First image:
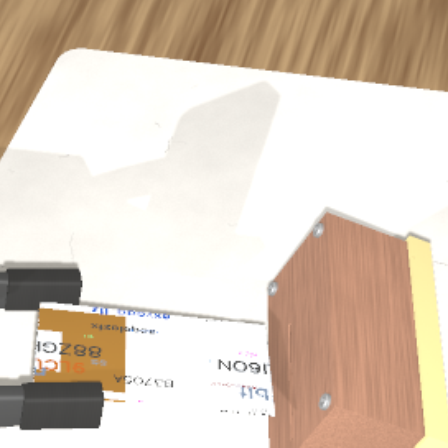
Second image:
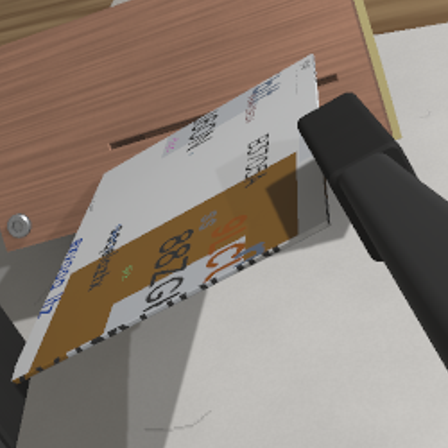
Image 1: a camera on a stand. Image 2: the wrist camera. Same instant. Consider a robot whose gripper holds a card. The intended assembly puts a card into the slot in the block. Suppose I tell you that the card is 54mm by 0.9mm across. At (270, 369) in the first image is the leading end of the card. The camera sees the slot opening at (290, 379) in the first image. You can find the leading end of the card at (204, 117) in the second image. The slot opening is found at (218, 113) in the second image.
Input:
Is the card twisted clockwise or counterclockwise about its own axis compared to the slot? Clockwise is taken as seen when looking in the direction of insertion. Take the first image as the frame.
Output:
counterclockwise
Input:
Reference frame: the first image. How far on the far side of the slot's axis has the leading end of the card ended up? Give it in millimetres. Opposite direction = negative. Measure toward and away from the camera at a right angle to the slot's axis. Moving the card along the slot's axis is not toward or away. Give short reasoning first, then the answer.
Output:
Tip at (270, 369), slot at (290, 379)
Gap along the axis ≈ 8.7 mm
Pushed straight in, it lands at (290, 375)
Its miss has a component of 1.2 px away from the camera
Scale that way ≈ 1.01 px/mm
Offset = 1.2 / 1.01 = 1.2 mm
=> 1.2
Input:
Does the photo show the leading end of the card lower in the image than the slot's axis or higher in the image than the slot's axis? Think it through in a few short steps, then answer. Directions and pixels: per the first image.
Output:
Tip at (270, 369), slot at (290, 379)
Gap along the axis ≈ 8.7 mm
Pushed straight in, it lands at (290, 375)
Its miss has a component of 3.5 px up in the image
Scale that way ≈ 2.72 px/mm
Offset = 3.5 / 2.72 = 1.3 mm
=> higher
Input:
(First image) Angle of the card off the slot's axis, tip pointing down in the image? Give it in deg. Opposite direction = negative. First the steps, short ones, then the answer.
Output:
Tip at (270, 369)
50 mm back along its center line: (135, 355)
If it were straight, that would be at (147, 329)
The difference has a component of 29.4 px down in the image
At about 2.8 px/mm, that's 29.4 / 2.8 = 10.5 mm
Its rear end leans asin(10.5 / 50) = 12° that way, so its tip points up in the image
=> -12
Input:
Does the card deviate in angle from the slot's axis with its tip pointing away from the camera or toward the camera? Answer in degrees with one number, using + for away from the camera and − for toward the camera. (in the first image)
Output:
-12
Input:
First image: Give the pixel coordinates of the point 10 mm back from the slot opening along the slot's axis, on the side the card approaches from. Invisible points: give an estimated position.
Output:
(267, 371)
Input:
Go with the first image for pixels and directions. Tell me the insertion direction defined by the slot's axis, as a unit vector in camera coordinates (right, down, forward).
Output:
[0.86, 0.36, 0.37]
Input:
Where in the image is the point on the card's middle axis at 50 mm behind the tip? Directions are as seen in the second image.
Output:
(182, 208)
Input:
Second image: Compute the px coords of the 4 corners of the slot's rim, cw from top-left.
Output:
(112, 143), (331, 76), (332, 81), (114, 148)
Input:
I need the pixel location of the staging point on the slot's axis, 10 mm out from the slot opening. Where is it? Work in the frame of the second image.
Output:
(211, 115)
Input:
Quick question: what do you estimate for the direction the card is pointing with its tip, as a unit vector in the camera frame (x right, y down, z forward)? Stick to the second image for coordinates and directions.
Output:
[0.17, -0.39, 0.91]
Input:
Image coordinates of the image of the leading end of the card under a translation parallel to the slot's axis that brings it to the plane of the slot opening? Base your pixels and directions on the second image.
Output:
(211, 115)
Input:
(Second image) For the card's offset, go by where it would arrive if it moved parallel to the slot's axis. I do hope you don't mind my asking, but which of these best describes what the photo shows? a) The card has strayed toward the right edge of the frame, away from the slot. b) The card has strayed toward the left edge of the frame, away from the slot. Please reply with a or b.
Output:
b
